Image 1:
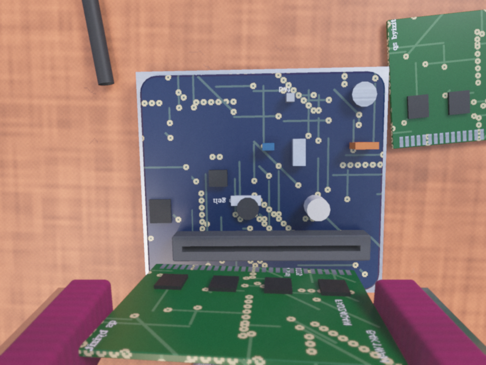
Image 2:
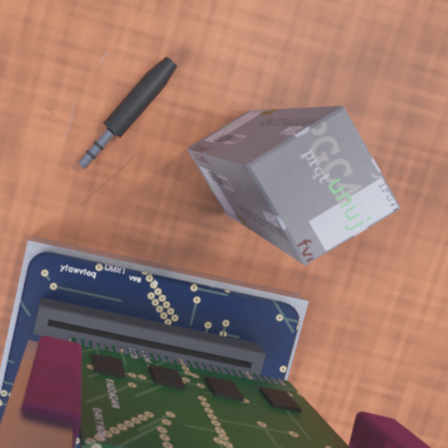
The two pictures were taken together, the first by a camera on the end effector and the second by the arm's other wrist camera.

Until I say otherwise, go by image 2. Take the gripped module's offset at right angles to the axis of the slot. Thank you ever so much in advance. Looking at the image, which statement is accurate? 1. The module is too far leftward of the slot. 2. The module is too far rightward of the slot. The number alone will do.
2
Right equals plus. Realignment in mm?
-6.1 mm
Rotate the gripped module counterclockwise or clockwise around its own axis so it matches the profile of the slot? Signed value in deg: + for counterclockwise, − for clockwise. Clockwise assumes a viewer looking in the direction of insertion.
+1
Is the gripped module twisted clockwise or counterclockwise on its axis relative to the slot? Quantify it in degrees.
Clockwise, 1 deg
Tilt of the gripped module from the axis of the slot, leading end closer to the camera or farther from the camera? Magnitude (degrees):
Closer, 1 deg
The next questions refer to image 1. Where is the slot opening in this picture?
[270, 248]
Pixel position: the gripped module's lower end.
[252, 269]
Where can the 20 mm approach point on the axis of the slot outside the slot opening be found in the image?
[273, 270]
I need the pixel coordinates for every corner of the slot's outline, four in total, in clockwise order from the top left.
[183, 246], [358, 245], [358, 251], [183, 252]
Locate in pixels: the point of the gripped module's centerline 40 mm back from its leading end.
[239, 348]
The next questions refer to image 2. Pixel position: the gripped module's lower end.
[180, 361]
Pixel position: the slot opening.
[150, 344]
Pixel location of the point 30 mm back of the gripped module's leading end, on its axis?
[217, 427]
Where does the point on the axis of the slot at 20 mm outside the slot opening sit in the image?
[160, 378]
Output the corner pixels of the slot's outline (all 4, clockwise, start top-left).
[50, 319], [250, 362], [248, 368], [49, 326]
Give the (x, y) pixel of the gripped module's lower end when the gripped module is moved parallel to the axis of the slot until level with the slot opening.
[172, 341]
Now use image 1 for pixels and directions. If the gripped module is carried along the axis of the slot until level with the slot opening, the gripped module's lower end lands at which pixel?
[252, 255]
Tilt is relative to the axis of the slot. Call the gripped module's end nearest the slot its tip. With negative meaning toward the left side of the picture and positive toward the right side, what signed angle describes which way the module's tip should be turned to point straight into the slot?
-4°
